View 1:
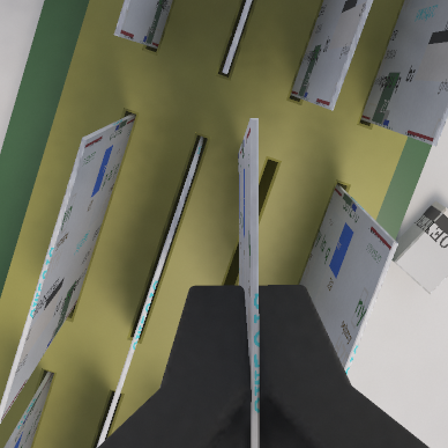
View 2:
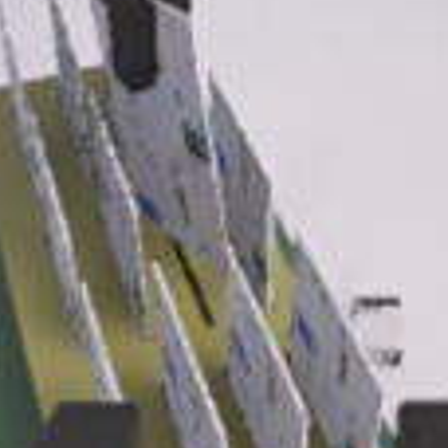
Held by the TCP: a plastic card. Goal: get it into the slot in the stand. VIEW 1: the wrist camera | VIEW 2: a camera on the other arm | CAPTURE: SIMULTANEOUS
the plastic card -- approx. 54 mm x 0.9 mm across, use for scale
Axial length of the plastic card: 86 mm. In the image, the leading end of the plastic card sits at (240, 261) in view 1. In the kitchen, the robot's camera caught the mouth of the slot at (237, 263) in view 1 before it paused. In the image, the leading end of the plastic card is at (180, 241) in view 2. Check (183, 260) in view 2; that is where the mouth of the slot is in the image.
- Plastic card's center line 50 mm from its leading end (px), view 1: (246, 299)
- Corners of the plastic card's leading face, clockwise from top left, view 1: (238, 157), (242, 157), (242, 366), (239, 366)
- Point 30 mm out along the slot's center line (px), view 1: (240, 306)
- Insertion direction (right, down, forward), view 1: [-0.02, -0.16, 0.99]
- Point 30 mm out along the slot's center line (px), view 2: (179, 190)
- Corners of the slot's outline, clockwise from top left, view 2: (155, 202), (163, 200), (215, 324), (206, 326)
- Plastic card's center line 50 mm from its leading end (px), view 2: (154, 104)
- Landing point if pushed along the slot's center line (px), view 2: (181, 254)
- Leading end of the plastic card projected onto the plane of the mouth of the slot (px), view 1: (240, 254)

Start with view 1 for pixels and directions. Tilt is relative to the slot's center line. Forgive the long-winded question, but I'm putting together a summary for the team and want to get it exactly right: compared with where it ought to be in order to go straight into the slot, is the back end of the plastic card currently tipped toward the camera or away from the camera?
Toward

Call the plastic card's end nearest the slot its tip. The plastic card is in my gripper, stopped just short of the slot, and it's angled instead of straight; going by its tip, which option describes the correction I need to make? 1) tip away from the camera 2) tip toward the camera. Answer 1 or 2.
2

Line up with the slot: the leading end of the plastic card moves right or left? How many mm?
Left, 0.9 mm

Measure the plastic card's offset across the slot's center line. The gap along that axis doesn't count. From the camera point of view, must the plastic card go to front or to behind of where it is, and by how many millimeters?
To behind, 2.2 mm

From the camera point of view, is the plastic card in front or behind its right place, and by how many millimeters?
In front, 2.2 mm

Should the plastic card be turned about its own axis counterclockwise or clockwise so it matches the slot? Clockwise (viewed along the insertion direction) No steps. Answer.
Clockwise

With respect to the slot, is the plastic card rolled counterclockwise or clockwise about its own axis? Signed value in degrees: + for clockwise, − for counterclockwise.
-18.9
